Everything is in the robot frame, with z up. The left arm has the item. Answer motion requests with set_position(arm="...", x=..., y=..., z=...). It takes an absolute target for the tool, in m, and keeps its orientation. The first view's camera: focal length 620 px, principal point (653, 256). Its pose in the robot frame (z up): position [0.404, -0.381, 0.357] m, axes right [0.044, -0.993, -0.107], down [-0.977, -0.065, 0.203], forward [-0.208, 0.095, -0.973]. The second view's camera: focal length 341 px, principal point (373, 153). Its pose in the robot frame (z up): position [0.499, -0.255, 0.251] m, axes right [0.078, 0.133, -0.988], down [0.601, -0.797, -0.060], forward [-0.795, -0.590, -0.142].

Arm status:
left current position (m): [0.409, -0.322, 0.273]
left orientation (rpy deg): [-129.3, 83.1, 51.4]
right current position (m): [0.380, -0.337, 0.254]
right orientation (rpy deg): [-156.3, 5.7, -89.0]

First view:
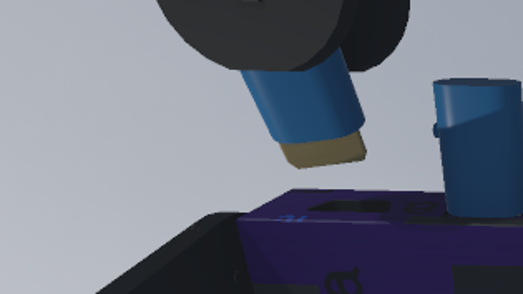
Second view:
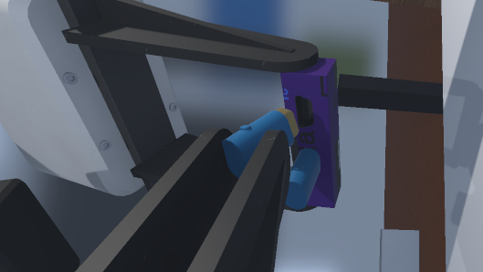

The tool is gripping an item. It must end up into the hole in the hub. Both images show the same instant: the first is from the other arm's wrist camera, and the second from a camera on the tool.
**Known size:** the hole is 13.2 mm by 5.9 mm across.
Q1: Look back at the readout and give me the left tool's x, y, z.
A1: [0.409, -0.322, 0.273]
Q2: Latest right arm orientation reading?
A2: [-156.3, 5.7, -89.0]
